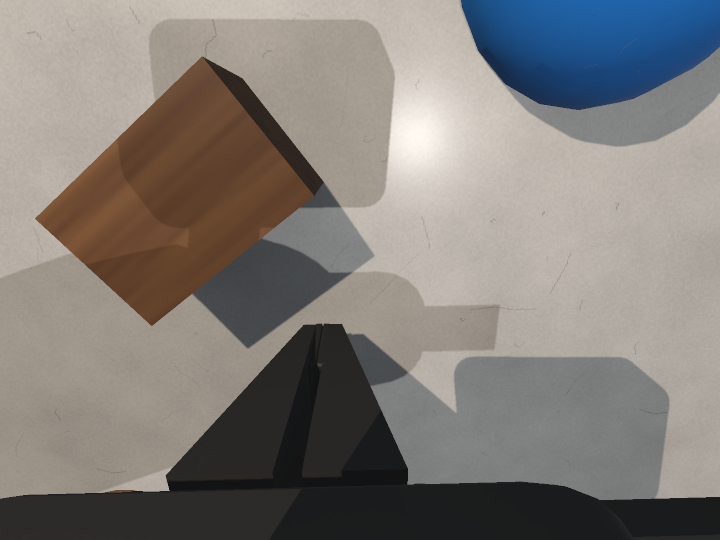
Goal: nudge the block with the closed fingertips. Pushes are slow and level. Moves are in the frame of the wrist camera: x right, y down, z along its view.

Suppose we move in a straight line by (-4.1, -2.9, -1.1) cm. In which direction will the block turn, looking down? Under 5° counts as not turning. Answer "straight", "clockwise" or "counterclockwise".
clockwise
